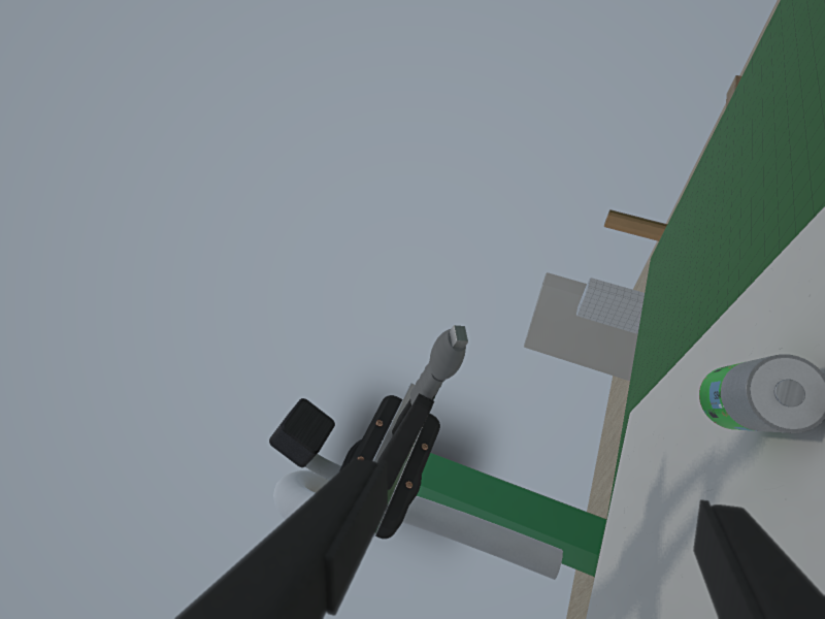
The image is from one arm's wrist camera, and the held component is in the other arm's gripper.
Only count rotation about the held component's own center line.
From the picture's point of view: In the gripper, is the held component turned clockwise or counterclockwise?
counterclockwise

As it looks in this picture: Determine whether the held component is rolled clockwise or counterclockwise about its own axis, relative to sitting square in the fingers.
counterclockwise

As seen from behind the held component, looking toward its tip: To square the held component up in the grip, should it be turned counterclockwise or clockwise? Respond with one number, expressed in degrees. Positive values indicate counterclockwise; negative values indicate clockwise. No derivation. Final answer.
29.2

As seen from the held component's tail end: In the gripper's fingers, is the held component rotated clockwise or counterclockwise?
clockwise
